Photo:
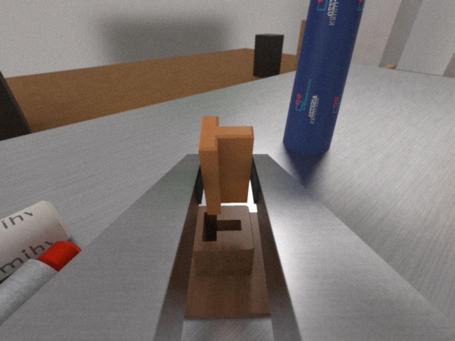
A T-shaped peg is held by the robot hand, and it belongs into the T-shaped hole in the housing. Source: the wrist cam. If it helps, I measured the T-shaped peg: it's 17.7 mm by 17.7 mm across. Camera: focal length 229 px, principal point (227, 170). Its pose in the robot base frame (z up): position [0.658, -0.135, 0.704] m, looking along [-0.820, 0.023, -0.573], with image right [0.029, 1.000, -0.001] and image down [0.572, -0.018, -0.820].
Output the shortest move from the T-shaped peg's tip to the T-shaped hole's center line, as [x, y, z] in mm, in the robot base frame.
[3.0, -2.8, 0.0]

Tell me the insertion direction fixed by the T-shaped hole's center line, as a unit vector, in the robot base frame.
[0.00, 0.00, -1.00]

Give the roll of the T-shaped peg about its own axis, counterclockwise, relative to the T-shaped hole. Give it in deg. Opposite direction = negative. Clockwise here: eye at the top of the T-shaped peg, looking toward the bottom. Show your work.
Across its bottom, its midline runs from (210, 198) to (245, 198)
Matched to the T-shaped hole, that would run from (210, 199) to (245, 198)
So it's rolled about 2° clockwise
Final answer: -2

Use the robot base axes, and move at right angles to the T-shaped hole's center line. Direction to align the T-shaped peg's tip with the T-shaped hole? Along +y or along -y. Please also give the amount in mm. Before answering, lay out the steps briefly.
Move right ≈ -2.8 mm, along [0.01, 1.00, 0.00]
Move farther from the camera ≈ -3.0 mm, along [-1.00, 0.01, 0.00]
y: -2.8 × 1.0 + -3.0 × 0.01 = -2.8 mm
Final answer: -y, 2.8 mm

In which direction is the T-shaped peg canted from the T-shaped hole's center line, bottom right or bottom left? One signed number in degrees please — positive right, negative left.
1

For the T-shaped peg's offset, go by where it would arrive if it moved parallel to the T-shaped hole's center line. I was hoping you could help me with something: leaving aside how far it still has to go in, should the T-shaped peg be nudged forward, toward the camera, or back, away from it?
forward

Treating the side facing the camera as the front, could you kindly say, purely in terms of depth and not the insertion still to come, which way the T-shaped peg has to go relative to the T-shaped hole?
Toward the front

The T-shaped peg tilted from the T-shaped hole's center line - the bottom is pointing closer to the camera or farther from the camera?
farther

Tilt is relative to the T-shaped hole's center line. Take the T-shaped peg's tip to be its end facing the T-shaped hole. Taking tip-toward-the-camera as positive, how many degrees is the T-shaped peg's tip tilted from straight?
-14 degrees

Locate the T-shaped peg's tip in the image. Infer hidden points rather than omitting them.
(227, 198)

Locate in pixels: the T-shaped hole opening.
(222, 225)

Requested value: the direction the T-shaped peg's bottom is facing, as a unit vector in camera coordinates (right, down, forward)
[0.01, 0.66, 0.75]

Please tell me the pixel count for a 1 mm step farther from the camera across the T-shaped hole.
1.6

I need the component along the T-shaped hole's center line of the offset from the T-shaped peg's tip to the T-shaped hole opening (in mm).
14.6 mm

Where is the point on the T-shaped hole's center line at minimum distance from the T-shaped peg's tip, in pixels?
(221, 203)

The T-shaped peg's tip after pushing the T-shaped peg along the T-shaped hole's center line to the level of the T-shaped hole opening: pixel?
(227, 220)
